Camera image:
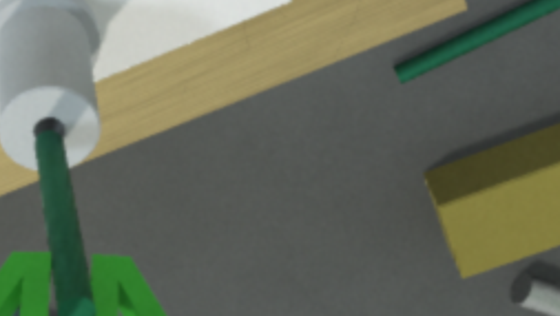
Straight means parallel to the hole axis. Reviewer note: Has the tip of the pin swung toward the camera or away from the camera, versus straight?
The tip has swung 10° away from the camera.
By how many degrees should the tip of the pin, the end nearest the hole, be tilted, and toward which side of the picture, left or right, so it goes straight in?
2° to the right
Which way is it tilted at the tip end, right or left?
left
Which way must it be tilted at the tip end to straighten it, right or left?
right
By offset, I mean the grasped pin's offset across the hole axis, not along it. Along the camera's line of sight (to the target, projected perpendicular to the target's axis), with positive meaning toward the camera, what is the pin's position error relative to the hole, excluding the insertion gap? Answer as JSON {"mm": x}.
{"mm": -1.1}
